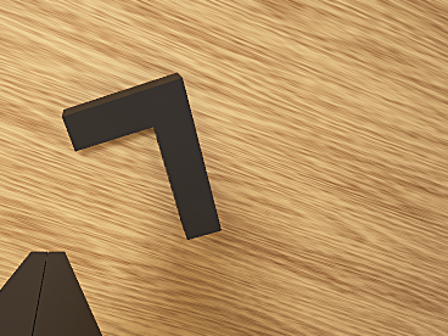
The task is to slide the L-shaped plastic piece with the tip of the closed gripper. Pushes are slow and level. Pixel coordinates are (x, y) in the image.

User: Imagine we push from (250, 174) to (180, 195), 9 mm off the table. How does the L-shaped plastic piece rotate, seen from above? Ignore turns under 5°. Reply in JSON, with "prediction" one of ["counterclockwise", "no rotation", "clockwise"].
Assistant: {"prediction": "clockwise"}
